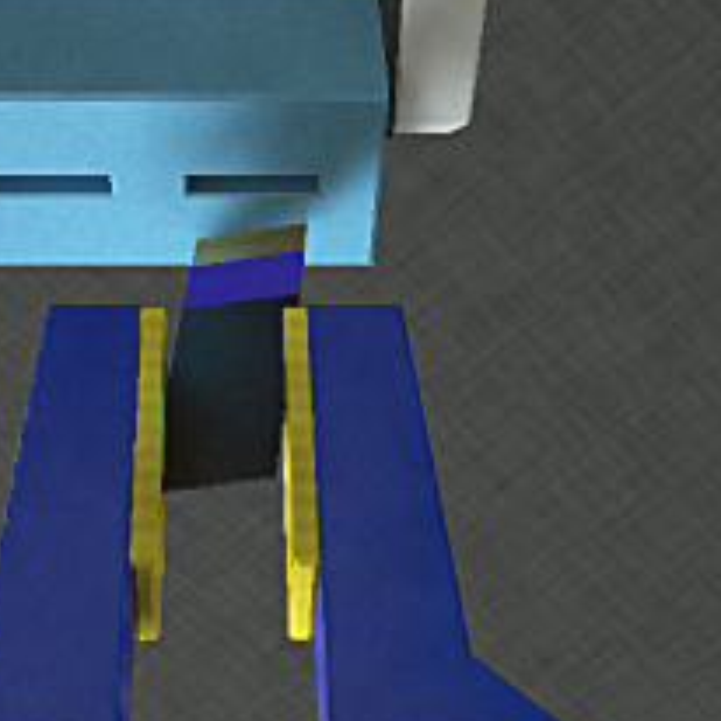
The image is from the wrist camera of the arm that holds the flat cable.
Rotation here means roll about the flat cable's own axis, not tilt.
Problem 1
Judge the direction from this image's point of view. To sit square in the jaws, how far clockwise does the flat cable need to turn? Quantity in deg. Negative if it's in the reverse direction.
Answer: 15
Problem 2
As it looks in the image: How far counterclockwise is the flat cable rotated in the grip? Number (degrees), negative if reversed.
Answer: 15
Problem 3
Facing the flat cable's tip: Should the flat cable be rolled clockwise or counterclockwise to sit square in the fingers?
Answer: counterclockwise
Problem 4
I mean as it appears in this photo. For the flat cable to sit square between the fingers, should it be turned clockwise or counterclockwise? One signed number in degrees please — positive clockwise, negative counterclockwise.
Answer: 15
